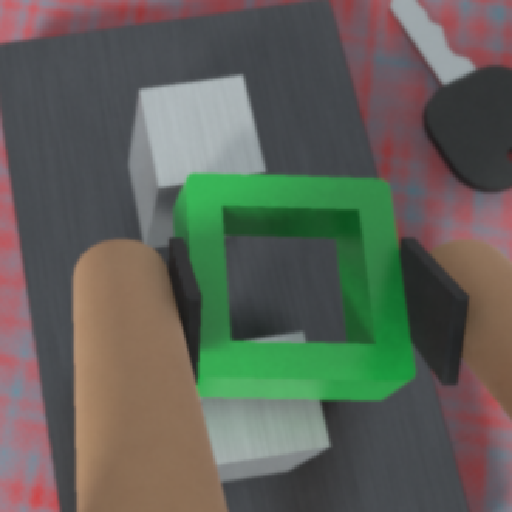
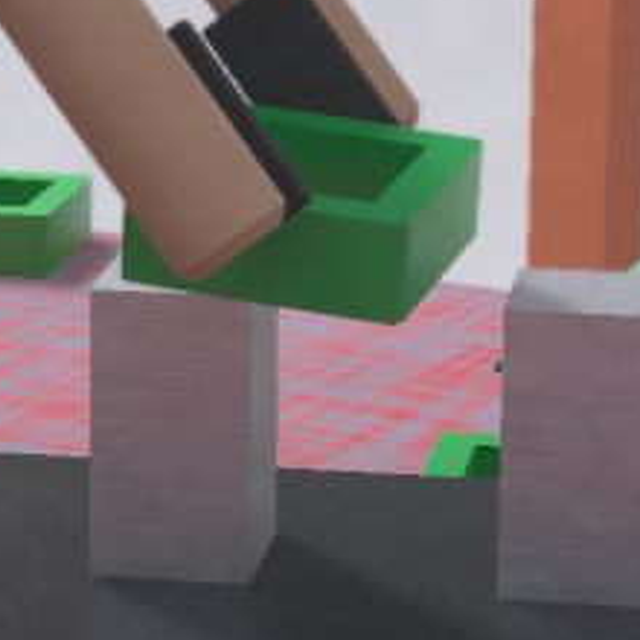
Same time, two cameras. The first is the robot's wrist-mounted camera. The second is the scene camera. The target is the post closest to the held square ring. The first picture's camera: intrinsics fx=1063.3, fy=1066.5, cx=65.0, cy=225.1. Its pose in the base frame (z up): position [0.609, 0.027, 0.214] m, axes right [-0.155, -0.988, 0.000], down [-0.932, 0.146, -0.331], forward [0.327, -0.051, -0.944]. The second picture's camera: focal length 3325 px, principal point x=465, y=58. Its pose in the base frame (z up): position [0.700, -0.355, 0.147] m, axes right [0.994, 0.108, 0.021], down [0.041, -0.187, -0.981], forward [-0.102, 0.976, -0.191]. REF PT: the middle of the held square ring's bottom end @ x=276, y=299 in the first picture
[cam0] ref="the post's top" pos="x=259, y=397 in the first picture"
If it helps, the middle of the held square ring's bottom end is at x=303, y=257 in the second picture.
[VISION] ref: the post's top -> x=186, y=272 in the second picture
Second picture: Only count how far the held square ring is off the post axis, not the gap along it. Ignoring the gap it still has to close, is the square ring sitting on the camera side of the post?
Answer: Yes
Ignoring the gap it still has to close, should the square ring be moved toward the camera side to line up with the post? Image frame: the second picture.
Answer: No
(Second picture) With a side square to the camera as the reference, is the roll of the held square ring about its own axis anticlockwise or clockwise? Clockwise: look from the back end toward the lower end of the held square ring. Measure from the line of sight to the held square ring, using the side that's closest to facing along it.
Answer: Clockwise
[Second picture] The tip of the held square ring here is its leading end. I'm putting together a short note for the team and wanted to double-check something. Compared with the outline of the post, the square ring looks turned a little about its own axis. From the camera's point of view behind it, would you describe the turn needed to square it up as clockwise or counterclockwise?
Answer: Counterclockwise
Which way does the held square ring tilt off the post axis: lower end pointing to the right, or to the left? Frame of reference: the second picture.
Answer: Left
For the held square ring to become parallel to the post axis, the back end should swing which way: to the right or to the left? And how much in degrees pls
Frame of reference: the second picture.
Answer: Left, 2°
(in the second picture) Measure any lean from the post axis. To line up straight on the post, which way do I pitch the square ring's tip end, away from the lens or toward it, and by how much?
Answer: Toward the lens, 6°
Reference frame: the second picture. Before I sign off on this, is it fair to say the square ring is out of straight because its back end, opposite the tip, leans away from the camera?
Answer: No
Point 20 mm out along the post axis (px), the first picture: x=285, y=370
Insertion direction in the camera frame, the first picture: [0.00, 0.33, 0.94]
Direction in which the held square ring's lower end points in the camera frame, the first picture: [-0.08, 0.40, 0.91]
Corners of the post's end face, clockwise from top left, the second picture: x=123, y=248, x=279, y=256, x=252, y=297, x=89, y=289
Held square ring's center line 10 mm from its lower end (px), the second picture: x=308, y=169
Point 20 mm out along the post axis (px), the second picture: x=187, y=94
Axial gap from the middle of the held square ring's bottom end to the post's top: 3.7 mm
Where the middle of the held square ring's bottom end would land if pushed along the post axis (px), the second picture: x=302, y=290
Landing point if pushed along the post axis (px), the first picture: x=272, y=305
